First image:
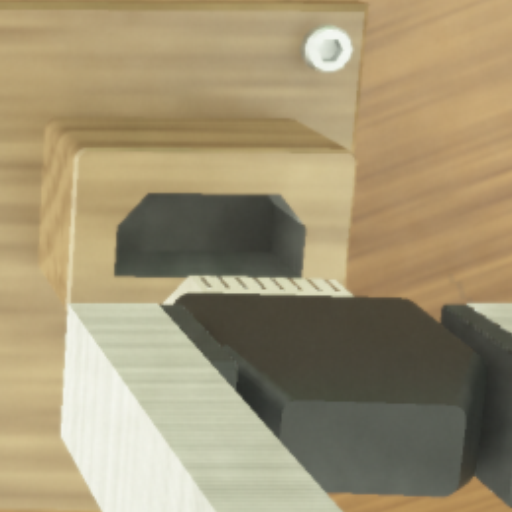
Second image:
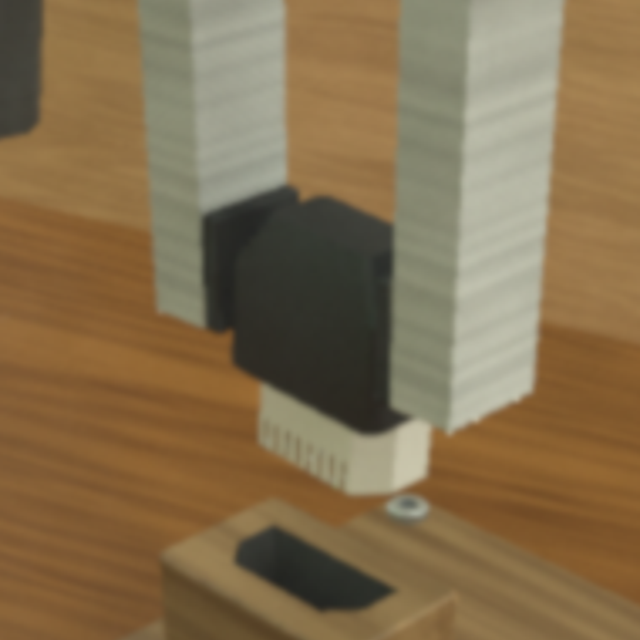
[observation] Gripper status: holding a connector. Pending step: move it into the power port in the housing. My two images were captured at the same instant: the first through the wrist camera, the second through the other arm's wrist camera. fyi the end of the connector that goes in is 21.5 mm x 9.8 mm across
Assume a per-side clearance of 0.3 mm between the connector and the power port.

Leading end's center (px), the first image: (257, 320)
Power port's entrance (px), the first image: (210, 235)
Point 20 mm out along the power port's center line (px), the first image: (279, 298)
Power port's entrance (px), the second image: (305, 571)
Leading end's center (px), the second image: (331, 456)
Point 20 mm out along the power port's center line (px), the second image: (307, 425)
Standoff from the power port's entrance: 14.0 mm
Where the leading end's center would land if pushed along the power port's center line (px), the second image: (329, 556)
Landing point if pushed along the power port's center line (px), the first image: (212, 274)

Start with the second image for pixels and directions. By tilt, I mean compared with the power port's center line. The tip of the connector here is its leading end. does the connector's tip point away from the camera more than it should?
yes

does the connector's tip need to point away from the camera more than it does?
no

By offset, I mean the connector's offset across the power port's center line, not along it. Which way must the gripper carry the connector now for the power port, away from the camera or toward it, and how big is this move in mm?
Toward the camera, 3.7 mm.

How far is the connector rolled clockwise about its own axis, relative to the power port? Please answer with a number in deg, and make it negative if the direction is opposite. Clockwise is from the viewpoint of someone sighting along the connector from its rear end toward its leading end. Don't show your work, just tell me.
0.0

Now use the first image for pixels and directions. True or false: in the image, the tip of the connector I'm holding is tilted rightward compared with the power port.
True
